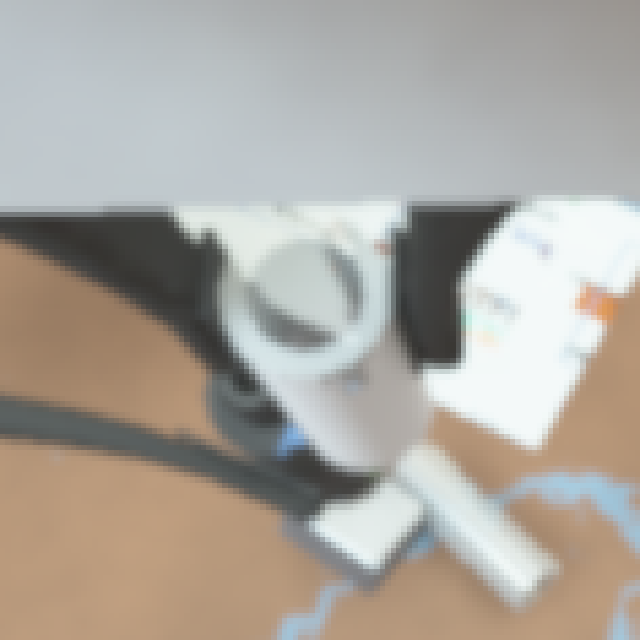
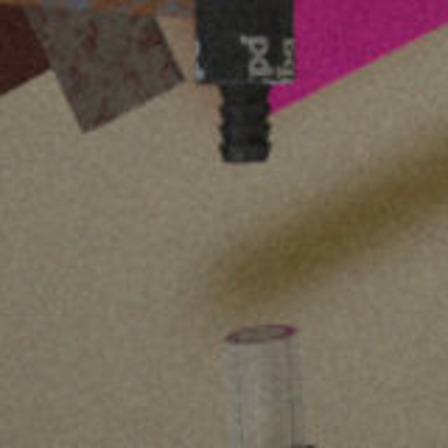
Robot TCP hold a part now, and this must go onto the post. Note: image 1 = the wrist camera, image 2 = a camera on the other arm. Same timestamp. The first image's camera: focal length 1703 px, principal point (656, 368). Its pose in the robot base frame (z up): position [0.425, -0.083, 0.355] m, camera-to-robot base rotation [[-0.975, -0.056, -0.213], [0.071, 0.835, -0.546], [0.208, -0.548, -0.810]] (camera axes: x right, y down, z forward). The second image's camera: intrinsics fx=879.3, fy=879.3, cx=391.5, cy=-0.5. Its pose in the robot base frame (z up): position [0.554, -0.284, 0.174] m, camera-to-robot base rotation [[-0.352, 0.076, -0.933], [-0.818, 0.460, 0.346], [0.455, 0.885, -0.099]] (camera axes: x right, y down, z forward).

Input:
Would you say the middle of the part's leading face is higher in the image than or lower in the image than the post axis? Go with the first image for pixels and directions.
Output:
Lower
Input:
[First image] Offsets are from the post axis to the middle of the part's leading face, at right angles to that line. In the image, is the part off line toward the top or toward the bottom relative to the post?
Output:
Toward the bottom
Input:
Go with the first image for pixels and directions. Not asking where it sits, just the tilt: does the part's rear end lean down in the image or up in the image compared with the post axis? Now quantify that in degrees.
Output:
Up, 3.7 deg
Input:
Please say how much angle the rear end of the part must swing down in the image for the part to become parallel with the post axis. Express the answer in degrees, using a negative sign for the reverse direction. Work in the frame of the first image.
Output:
+3.7
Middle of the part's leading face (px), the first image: (368, 406)
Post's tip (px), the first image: (248, 377)
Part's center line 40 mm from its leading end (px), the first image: (311, 304)
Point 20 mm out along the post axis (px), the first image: (215, 349)
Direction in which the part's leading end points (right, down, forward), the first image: [-0.05, 0.23, 0.97]
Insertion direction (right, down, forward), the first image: [-0.05, 0.17, 0.98]
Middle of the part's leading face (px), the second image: (261, 333)
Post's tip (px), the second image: (245, 161)
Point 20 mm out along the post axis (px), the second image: (245, 286)
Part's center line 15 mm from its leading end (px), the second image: (266, 419)
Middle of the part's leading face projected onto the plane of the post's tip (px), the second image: (260, 153)
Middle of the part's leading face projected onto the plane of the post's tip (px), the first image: (399, 445)
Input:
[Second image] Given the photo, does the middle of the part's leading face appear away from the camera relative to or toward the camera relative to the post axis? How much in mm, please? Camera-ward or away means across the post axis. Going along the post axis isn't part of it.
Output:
Away, 20.4 mm
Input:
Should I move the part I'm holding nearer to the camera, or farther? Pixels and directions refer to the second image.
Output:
I should move it nearer.
